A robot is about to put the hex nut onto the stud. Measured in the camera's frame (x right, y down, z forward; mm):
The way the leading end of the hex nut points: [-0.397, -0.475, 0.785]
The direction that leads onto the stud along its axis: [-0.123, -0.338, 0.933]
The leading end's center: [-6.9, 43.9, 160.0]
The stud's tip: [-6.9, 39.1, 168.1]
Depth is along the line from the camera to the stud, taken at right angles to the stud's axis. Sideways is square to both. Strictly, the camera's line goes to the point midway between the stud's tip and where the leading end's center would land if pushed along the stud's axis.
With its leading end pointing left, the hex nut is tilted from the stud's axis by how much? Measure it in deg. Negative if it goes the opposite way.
15
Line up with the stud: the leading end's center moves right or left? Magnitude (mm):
right, 1 mm
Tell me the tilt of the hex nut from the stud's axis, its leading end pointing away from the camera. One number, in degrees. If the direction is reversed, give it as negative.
-13
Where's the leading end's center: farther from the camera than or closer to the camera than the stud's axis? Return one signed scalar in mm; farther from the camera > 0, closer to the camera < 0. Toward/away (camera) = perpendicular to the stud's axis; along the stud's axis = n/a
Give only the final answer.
2
